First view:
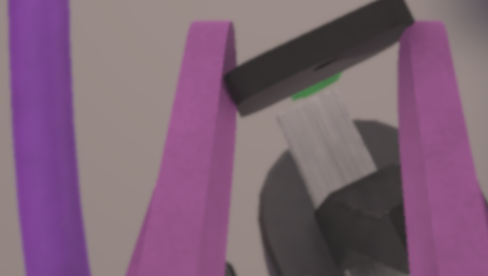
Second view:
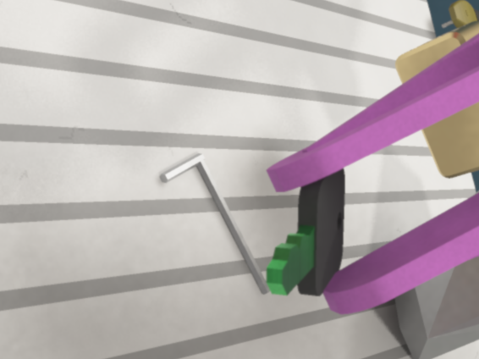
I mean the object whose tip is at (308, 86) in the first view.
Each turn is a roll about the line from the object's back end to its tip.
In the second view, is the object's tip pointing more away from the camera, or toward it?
Toward
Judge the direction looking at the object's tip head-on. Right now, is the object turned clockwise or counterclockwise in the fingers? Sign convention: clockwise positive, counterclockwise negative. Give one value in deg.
+25
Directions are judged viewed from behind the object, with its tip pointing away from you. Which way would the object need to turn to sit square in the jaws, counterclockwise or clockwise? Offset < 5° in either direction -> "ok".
Clockwise
